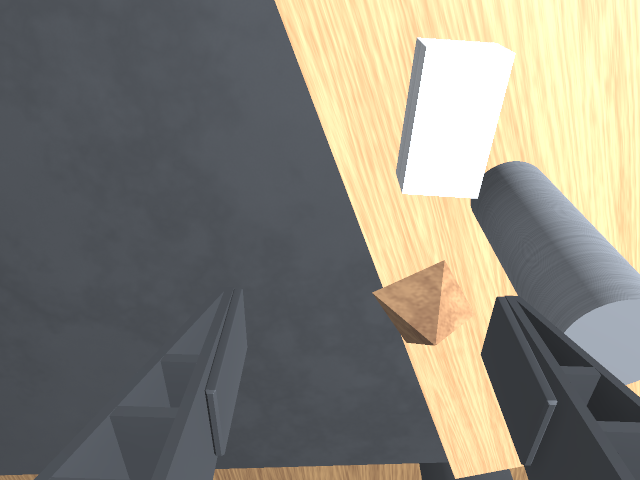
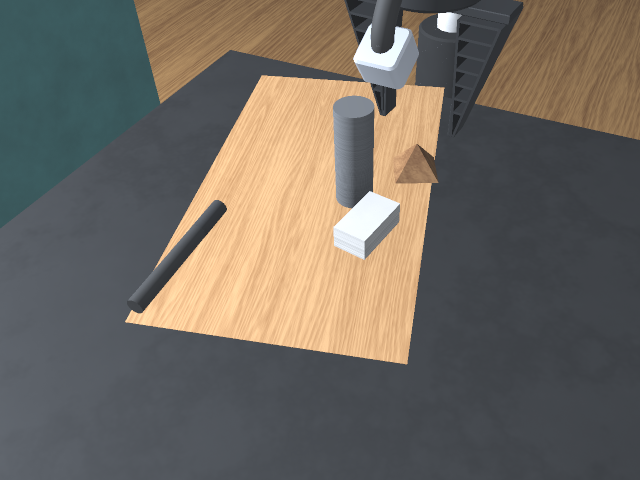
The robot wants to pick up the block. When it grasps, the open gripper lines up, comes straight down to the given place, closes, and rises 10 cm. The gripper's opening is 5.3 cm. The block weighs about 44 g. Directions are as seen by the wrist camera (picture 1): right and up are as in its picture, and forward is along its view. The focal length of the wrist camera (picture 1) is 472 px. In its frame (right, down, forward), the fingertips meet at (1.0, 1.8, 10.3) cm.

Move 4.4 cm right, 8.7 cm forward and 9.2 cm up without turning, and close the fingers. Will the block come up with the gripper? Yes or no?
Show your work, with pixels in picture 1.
Open fingertips: (389, 55) and (520, 58)
Their height above the table: 1.2 cm
Way in: clear.
The fingers overlap it by 1.2 cm from their tips.
Width at the pads: 3.3 cm
Once gripped, the pads press on it head-on.
Weight: about 44 g
Center of mass: (448, 120), 2.6 cm horizontally from the middle of where it's gripped
The pads can hold that.
Answer: Yes

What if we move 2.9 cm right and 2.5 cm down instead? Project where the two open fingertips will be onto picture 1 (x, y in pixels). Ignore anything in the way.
(378, 431) and (621, 438)

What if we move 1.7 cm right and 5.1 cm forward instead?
(321, 292) and (484, 297)

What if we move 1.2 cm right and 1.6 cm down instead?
(300, 391) and (542, 399)

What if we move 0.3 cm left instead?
(233, 318) and (475, 325)
